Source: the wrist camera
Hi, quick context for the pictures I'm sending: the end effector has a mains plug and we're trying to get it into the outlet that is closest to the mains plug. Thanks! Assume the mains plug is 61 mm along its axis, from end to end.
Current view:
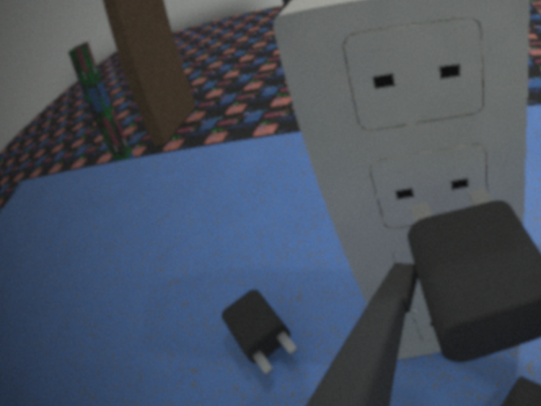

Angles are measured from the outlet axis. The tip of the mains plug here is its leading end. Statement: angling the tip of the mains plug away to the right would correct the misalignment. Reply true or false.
true
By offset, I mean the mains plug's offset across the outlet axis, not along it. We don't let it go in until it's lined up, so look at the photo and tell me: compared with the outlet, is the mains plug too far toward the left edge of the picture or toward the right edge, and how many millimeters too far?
Toward the right edge, 5.0 mm
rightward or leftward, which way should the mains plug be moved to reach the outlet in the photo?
leftward
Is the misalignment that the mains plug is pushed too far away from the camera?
No
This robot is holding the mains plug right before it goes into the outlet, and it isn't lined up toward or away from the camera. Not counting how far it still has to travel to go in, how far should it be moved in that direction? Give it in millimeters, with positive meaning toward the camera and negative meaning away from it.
-1.9 mm
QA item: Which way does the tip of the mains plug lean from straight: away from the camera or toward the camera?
The tip leans 4° away from the camera.
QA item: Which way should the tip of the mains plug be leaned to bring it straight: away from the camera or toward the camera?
The tip should be leaned 4° toward the camera.
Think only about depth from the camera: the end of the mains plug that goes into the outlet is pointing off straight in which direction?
Away from the camera
